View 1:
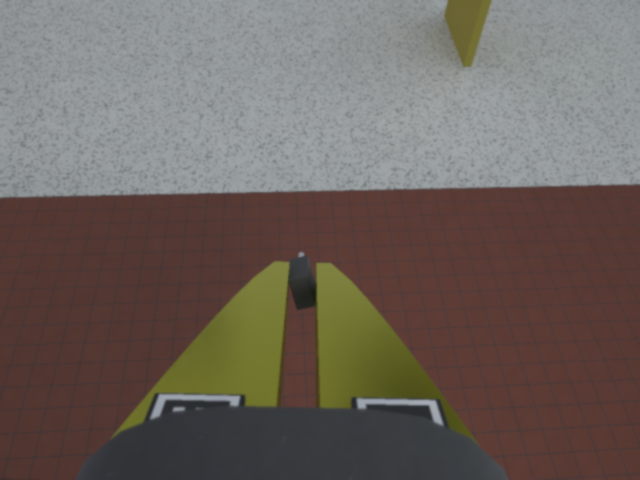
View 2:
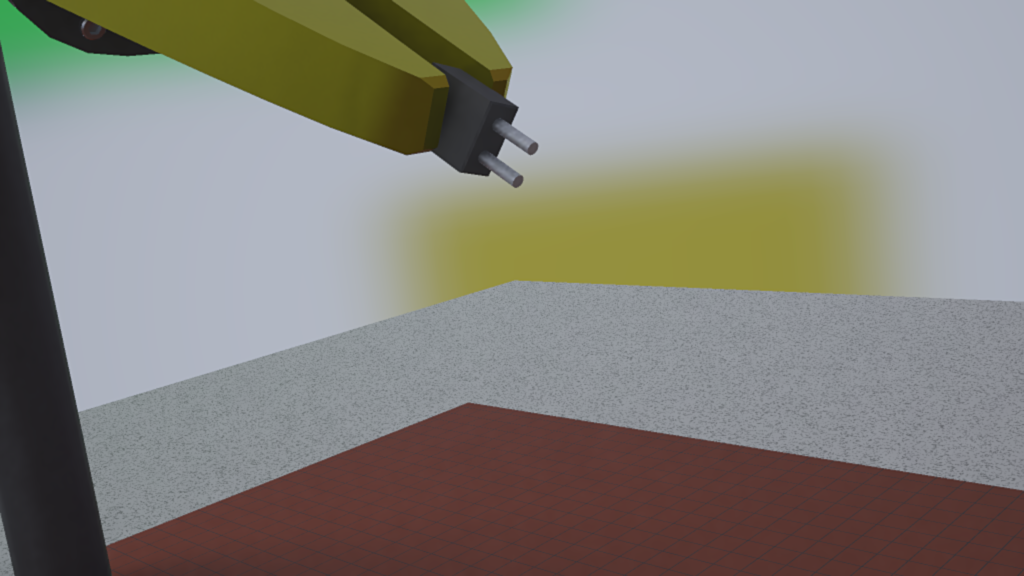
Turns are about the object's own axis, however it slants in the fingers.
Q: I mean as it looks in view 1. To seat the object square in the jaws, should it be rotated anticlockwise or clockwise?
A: clockwise

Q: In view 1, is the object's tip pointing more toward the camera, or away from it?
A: away

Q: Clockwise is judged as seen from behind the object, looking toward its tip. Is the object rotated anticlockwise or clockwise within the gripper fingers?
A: anticlockwise

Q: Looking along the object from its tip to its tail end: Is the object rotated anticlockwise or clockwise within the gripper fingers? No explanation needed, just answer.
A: clockwise

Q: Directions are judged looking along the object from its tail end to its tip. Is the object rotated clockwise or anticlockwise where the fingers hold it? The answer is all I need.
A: anticlockwise
